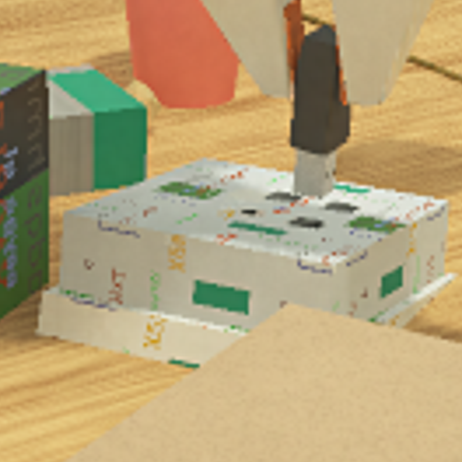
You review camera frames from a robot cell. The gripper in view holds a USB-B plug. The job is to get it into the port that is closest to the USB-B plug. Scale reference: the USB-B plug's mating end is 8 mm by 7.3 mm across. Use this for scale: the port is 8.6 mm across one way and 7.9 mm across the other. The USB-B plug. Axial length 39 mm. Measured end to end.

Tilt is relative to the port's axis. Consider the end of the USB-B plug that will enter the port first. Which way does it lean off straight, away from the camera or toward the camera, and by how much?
Away from the camera, 10°
